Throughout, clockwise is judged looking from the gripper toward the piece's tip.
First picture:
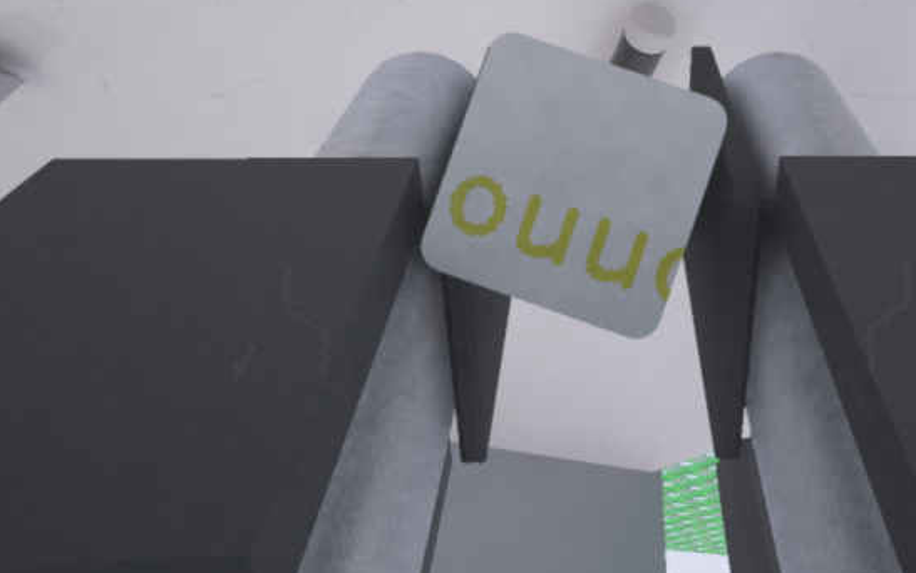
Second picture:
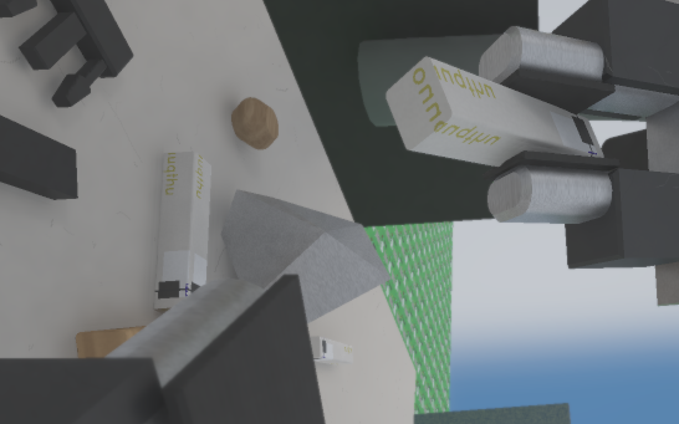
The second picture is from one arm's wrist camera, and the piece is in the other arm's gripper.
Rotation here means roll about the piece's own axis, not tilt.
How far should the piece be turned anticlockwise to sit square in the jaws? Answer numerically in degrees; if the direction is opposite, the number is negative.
+19.2
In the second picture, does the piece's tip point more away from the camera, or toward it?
Toward
